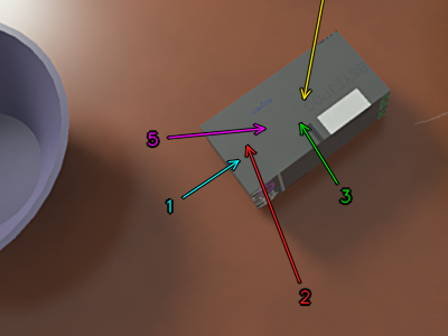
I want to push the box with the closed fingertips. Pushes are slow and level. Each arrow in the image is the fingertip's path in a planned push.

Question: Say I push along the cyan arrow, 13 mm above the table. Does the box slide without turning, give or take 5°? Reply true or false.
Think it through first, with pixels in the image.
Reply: The push goes from [183, 197] to [238, 160].
In the image, it goes mostly right.
The center of mass is at [297, 119].
The push's line passes through the center of mass.
Pushing right, through the center of mass, slides it with almost no turn.
Answer: true
